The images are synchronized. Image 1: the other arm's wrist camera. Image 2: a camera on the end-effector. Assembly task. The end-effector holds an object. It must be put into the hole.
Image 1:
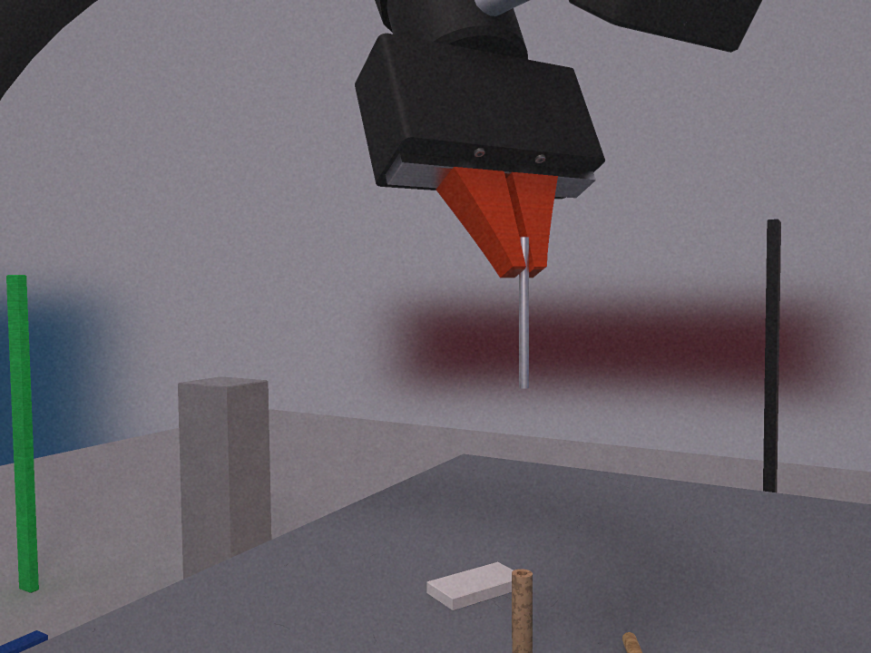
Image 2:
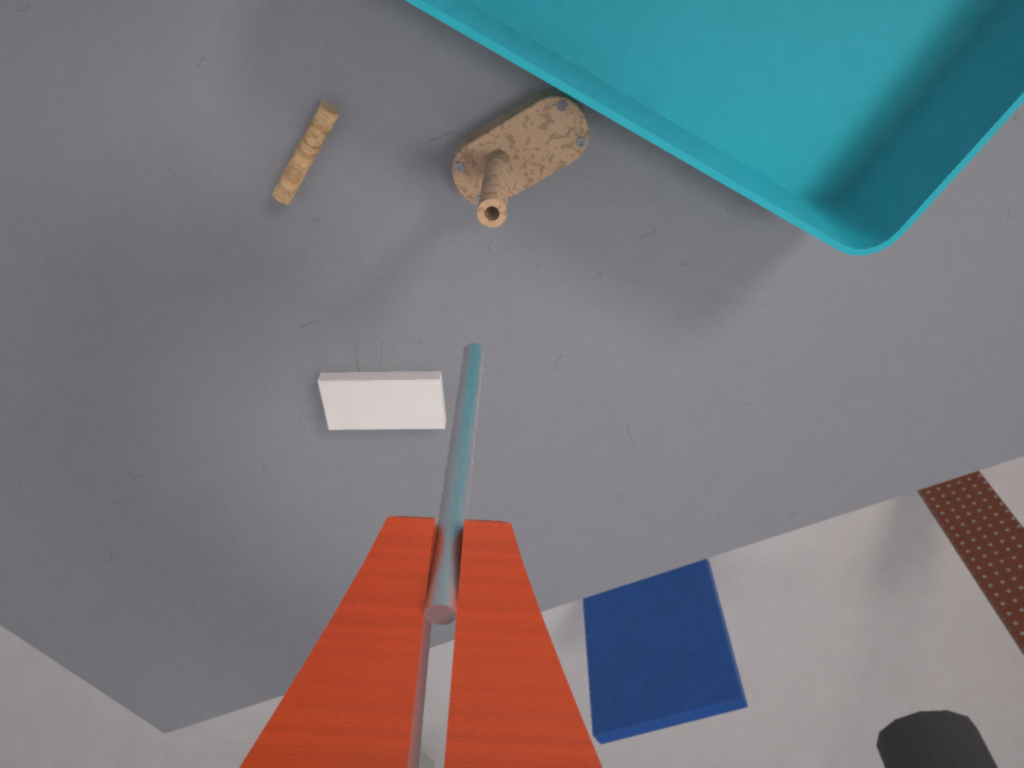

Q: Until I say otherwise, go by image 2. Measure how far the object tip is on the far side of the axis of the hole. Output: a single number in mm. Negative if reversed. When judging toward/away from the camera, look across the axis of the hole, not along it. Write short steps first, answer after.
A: Image 2: tip at (473, 351), hole at (491, 213)
Image 1: tip at (524, 387), hole at (522, 573)
Let g be the gap along the axis, d the offset away from image 2's camera, and s the offset to the right in image 2
s ≈ -0.1 mm
In image 2 it looks 29.7 mm out along the axis: 0.36 g + 0.93 d = 29.7
In image 1 it looks 79.7 mm out along the axis: 0.92 g + 0.33 d - 0.19 s = 79.7
Solving: g = 87.3 mm, d = -1.8 mm
Final answer: -1.8
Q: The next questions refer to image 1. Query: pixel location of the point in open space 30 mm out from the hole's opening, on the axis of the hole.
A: (521, 509)
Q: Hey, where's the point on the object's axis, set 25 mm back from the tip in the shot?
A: (524, 333)
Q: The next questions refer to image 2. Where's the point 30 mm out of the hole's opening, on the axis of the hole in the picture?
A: (487, 252)
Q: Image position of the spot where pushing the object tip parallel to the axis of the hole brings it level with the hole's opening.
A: (492, 207)
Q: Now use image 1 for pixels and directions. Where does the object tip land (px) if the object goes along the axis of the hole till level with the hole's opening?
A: (524, 574)
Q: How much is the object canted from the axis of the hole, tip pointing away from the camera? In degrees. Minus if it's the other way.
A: 0
